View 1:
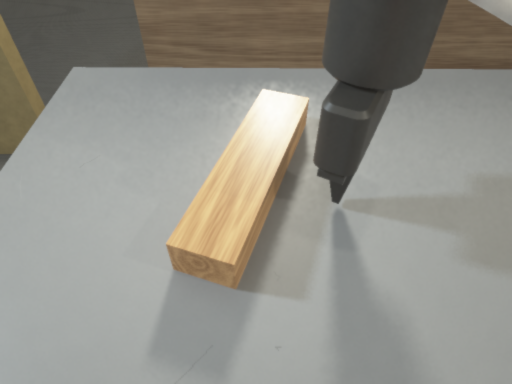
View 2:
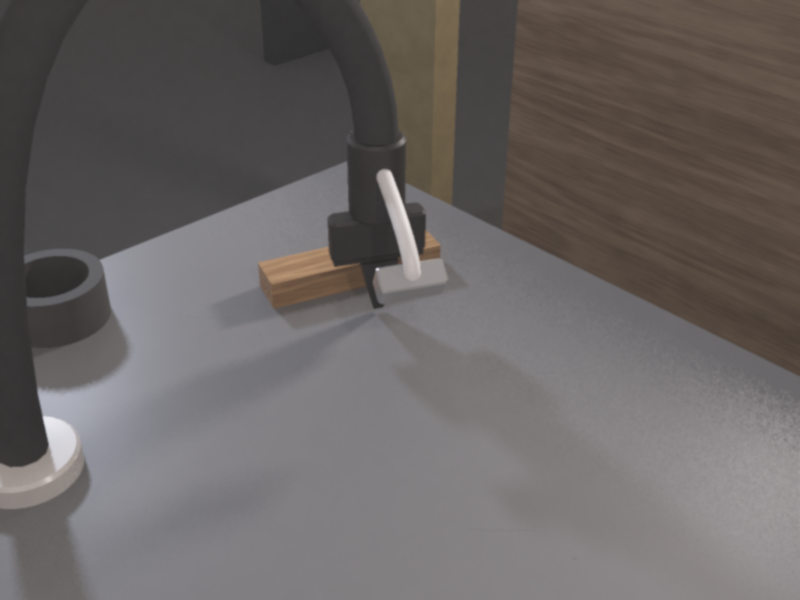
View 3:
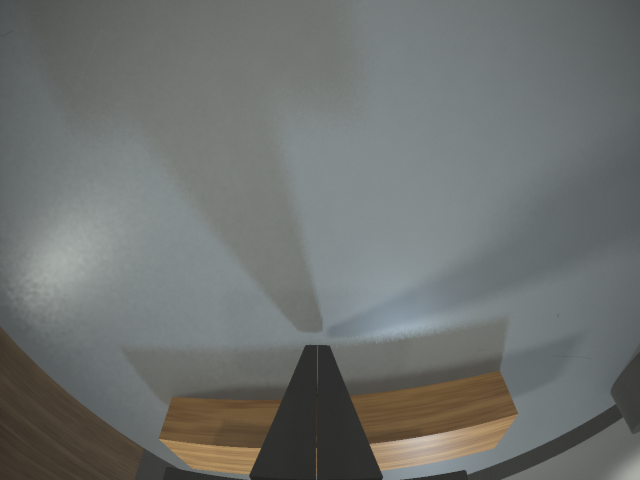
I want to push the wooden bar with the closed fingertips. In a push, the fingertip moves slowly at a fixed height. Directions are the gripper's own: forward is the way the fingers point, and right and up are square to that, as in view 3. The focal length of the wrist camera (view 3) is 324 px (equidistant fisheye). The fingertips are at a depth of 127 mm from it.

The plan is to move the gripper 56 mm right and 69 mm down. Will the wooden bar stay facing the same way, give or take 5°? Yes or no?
No
